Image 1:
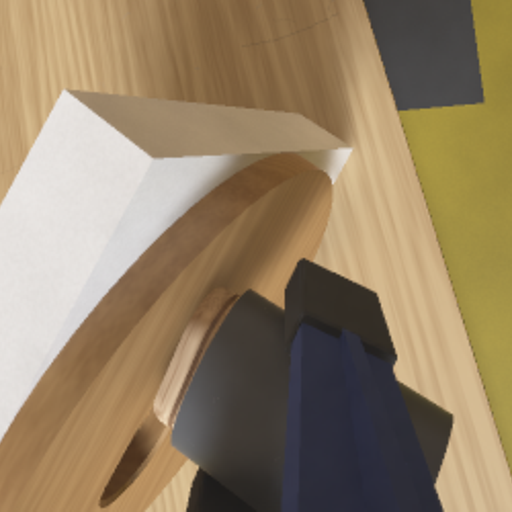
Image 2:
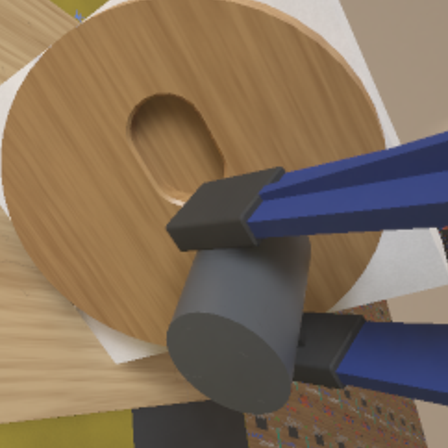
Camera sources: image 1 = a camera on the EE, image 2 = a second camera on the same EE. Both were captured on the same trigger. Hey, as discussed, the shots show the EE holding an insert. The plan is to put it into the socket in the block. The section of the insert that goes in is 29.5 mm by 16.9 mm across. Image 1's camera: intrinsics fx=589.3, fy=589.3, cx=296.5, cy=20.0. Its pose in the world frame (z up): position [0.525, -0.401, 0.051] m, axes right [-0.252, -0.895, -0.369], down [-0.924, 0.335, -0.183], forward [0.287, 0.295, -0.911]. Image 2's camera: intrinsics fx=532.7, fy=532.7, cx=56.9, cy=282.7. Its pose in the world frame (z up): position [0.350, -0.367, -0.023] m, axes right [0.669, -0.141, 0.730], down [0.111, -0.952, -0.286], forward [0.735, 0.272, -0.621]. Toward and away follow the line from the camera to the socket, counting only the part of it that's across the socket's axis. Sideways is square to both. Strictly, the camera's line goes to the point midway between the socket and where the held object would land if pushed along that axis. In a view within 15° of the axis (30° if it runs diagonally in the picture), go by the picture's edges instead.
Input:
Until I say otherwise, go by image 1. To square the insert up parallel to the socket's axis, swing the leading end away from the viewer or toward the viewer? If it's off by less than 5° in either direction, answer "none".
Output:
none
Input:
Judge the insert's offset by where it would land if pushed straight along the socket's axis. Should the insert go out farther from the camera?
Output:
Yes
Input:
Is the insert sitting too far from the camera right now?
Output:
No
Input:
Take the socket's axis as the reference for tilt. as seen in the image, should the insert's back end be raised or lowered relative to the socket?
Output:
it should be lowered.
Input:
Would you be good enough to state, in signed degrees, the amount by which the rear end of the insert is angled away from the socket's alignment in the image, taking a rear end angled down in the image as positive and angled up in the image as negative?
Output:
-7°
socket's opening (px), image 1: (150, 436)
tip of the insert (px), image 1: (188, 347)
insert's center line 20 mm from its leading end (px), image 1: (266, 401)
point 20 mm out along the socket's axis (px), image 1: (212, 501)
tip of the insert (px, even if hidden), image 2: (263, 225)
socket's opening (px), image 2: (175, 152)
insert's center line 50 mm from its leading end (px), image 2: (230, 354)
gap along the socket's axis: 2 mm
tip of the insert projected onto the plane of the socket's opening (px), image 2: (263, 222)
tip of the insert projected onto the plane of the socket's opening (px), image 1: (183, 342)
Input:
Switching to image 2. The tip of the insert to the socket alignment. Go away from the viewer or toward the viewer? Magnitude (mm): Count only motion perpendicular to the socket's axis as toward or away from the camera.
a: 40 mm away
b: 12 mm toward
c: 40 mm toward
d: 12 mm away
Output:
b
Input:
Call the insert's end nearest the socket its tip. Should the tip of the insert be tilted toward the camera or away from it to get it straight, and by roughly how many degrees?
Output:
Away from the camera, 7°
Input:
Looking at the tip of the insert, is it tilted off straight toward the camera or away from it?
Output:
Toward
